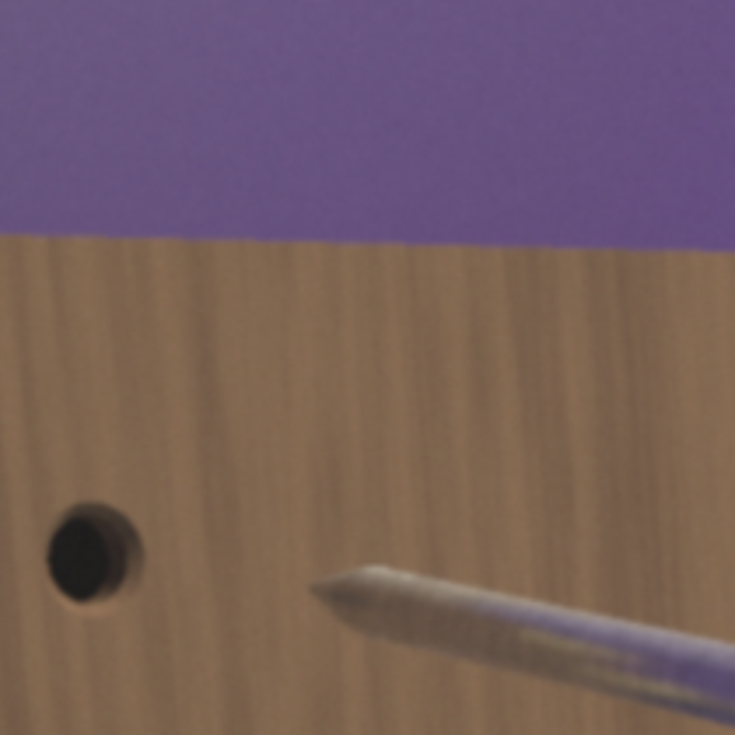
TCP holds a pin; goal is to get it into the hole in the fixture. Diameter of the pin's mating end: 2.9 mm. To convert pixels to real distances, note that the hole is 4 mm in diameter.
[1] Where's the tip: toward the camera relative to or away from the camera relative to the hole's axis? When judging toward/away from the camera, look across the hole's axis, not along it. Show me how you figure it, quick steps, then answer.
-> Tip at (310, 587), hole at (94, 559)
Gap along the axis ≈ 8.3 mm
Pushed straight in, it lands at (205, 592)
Its miss has a component of 108.6 px away from the camera
Scale that way ≈ 19.97 px/mm
Offset = 108.6 / 19.97 = 5.4 mm
Answer: Away
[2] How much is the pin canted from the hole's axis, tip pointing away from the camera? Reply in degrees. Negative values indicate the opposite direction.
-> 1
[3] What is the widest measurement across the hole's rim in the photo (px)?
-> 91
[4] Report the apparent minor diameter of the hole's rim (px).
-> 81
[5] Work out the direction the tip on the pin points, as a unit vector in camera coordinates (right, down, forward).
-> [-0.71, -0.17, 0.69]
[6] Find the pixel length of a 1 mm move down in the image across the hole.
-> 23.0
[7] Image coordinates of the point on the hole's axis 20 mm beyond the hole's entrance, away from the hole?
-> (364, 543)
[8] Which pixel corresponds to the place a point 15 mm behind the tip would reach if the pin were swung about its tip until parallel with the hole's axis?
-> (530, 578)
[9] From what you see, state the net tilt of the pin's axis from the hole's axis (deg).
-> 9
